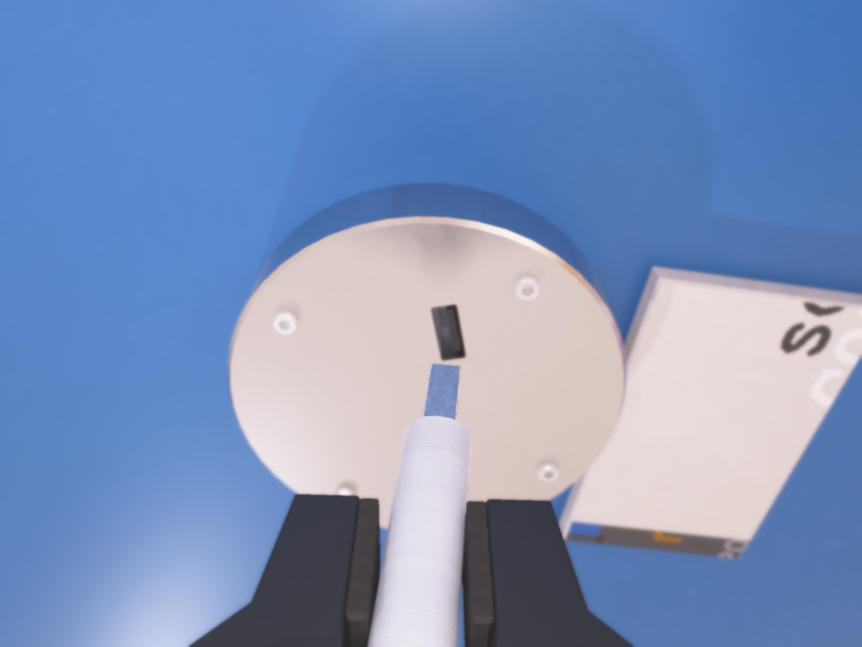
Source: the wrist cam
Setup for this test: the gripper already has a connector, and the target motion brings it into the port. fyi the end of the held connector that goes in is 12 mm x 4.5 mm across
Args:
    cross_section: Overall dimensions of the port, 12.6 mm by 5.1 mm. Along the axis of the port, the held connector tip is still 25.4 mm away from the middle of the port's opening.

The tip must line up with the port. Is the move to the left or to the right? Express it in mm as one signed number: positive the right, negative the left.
0.9
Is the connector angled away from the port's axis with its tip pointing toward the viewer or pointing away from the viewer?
toward
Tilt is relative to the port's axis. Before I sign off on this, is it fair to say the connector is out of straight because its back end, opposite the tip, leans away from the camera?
Yes
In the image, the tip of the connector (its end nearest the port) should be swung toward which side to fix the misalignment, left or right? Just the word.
left
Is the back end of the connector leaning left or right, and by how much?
Left, 5°
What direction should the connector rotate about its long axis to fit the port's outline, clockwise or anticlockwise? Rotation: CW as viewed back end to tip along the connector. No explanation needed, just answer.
anticlockwise
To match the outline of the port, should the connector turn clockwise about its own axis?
no
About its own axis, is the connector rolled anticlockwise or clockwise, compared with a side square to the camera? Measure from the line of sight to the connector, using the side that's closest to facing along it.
anticlockwise
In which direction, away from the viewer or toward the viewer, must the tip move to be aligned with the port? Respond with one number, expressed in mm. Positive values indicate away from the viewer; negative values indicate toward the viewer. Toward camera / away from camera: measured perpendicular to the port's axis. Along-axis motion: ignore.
6.1
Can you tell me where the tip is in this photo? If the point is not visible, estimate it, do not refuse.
(444, 392)
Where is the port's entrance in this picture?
(448, 333)
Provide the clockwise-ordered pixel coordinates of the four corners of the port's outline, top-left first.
(430, 307), (457, 303), (466, 357), (441, 361)
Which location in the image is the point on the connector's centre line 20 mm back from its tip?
(432, 496)
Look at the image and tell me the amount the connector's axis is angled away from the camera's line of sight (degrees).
44°
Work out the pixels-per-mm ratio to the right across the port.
5.2
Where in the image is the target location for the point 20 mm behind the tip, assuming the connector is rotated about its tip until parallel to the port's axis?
(445, 488)
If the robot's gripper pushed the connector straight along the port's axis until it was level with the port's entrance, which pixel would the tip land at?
(443, 306)
